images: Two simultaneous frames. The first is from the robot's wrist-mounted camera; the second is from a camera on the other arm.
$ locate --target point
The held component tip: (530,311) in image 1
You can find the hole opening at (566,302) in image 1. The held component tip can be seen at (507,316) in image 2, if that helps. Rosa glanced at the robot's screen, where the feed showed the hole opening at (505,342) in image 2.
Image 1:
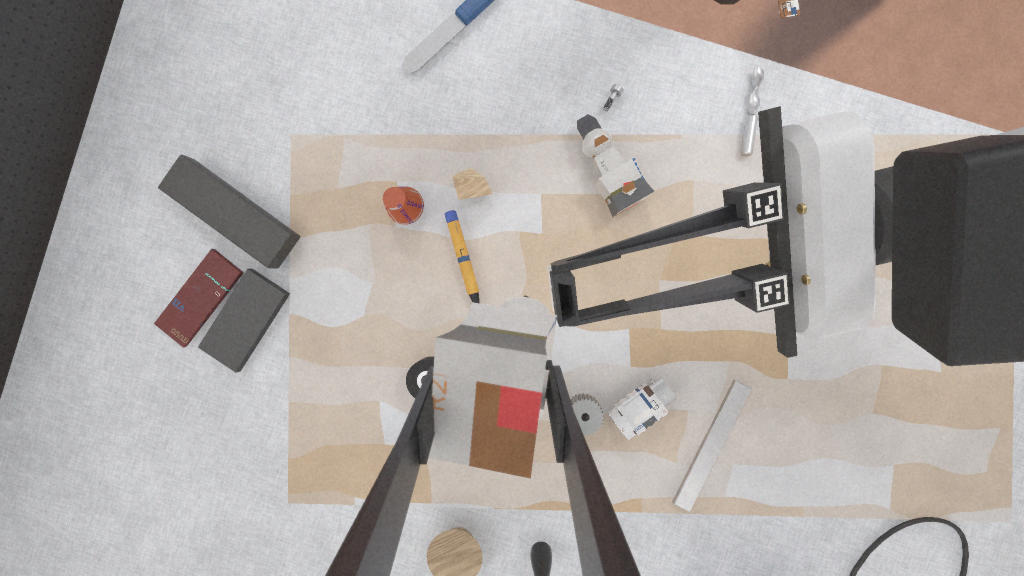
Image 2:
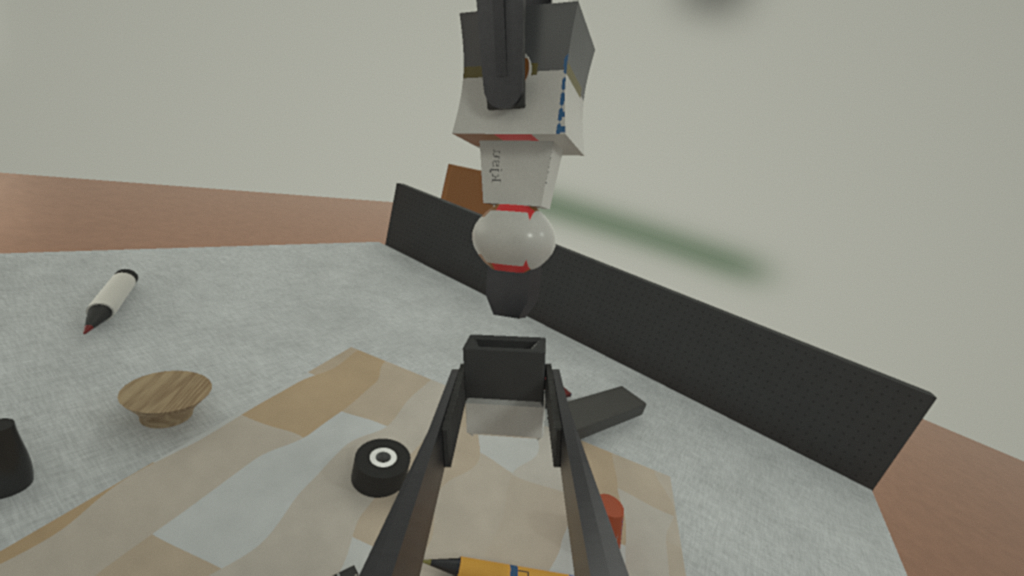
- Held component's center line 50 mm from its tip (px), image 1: (512,351)
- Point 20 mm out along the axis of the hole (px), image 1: (573,316)
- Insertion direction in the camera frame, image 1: [-0.03, -0.27, 0.96]
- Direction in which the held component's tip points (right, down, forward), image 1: [0.16, -0.23, 0.96]
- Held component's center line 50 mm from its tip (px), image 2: (520,166)
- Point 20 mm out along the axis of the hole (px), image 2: (504,278)
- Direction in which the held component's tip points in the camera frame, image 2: [-0.09, 0.99, 0.13]
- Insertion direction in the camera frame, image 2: [0.00, 0.95, 0.31]
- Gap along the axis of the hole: 1.5 mm
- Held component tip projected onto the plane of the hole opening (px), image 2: (507,320)
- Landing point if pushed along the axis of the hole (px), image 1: (530,310)
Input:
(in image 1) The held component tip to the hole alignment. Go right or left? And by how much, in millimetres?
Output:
Right, 17.6 mm
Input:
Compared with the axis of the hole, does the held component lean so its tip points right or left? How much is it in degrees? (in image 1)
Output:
Right, 10°
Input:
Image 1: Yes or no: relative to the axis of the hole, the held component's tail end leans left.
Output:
Yes
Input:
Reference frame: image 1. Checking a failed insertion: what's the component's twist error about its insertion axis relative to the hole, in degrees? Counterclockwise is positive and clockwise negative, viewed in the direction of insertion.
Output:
-14°
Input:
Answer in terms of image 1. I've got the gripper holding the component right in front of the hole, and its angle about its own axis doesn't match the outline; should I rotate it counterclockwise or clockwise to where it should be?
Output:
Rotate it 14° counterclockwise.
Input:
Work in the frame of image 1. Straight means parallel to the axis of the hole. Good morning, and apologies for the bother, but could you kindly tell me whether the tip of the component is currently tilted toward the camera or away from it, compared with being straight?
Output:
Away
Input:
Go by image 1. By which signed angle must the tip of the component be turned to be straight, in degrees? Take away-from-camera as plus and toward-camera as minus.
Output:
-6°
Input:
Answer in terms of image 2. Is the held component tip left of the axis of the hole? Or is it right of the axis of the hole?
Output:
Right
